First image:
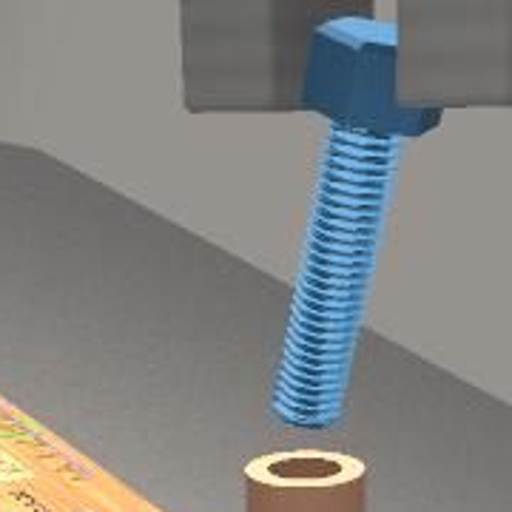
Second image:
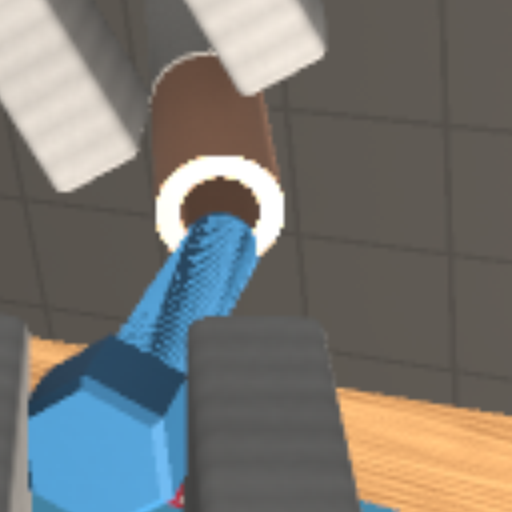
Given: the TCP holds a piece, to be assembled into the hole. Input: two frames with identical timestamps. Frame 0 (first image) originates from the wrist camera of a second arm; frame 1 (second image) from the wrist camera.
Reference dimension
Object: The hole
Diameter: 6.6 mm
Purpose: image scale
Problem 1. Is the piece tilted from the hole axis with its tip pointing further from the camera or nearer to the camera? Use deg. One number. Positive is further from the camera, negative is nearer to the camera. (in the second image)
+9
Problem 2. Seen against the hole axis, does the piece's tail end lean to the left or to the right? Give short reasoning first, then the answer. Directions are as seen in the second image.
Tip at (223, 245)
30 mm back along its center line: (103, 440)
If it were straight, that would be at (253, 500)
The difference has a component of 141.5 px to the left
At about 16.28 px/mm, that's 141.5 / 16.28 = 8.7 mm
Its tail end leans asin(8.7 / 30) = 17° that way, so its tip points to the right
Answer: Left
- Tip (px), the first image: (304, 412)
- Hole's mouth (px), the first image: (304, 468)
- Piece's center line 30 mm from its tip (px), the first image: (380, 65)
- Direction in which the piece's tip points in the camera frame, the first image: [-0.18, 0.86, 0.48]
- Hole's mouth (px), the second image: (219, 212)
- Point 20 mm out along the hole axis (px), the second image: (236, 355)
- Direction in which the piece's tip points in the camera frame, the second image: [0.31, -0.28, 0.91]
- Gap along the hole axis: 5.0 mm
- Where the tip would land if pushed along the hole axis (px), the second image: (219, 213)
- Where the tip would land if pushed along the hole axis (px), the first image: (305, 467)
